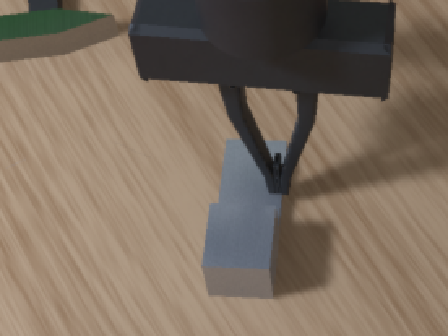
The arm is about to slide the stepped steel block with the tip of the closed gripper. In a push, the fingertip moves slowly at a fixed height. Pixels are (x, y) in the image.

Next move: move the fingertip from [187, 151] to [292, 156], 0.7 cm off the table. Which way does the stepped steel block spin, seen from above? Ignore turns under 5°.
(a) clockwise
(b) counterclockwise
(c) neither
a
